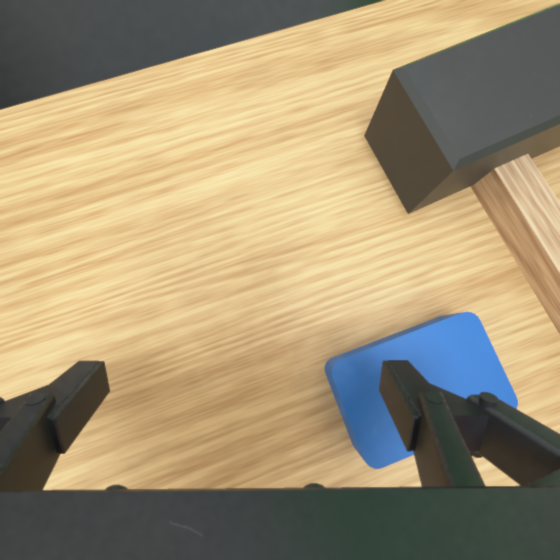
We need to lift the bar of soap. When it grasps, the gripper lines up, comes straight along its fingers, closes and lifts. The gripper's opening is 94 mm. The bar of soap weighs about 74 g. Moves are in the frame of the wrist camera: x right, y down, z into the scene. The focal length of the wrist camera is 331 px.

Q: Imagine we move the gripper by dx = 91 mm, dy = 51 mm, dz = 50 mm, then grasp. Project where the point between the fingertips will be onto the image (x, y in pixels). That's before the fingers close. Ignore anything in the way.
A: (437, 449)

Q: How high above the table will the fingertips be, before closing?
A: 10 mm

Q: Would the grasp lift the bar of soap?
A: No
